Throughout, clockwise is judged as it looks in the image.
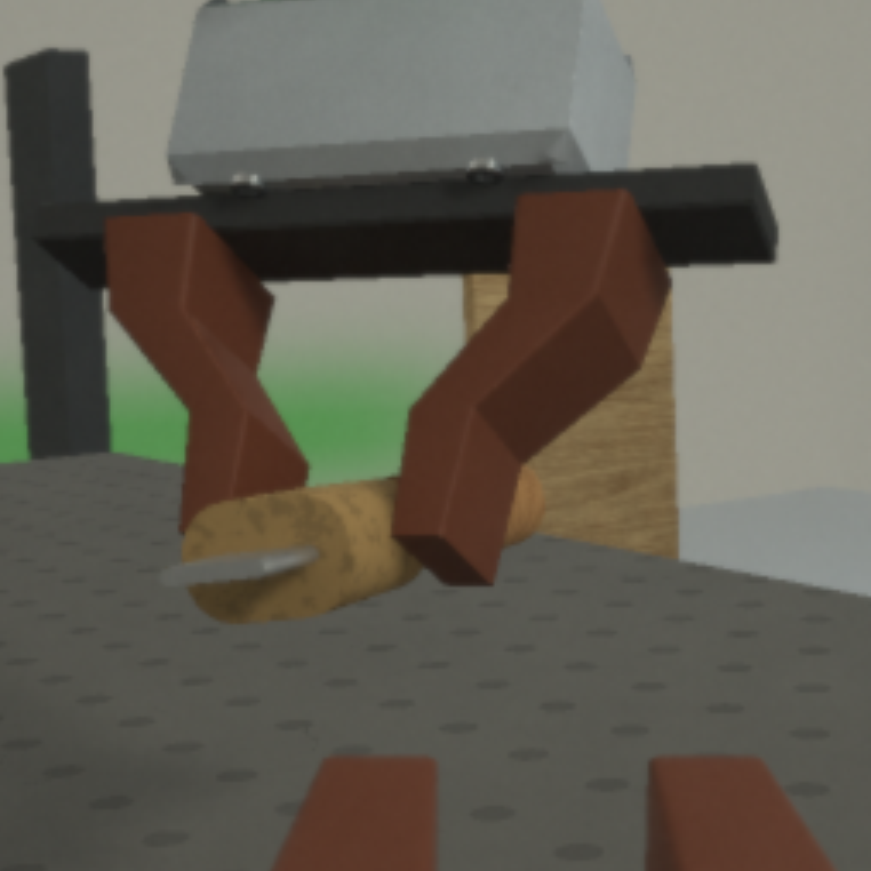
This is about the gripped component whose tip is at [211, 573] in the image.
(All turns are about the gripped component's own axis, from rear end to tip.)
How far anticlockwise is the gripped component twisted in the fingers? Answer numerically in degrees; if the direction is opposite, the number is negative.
+7
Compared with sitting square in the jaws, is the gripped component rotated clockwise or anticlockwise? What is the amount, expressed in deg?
7° anticlockwise
